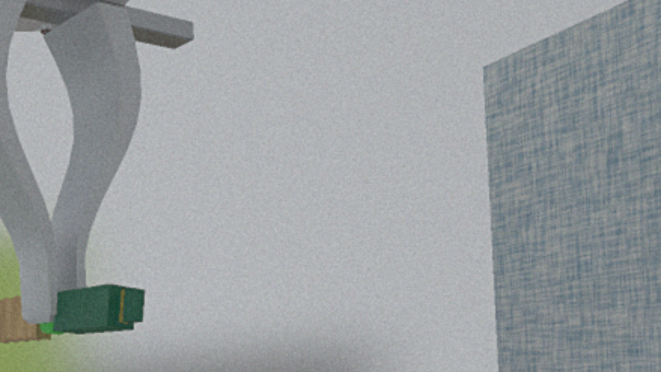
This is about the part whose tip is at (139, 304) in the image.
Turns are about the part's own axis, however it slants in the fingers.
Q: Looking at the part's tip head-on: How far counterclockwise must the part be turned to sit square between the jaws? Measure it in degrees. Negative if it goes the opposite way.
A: 9

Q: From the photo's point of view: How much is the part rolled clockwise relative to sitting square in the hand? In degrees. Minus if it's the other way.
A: 9

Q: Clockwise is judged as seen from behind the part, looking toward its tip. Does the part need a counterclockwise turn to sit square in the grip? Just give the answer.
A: No
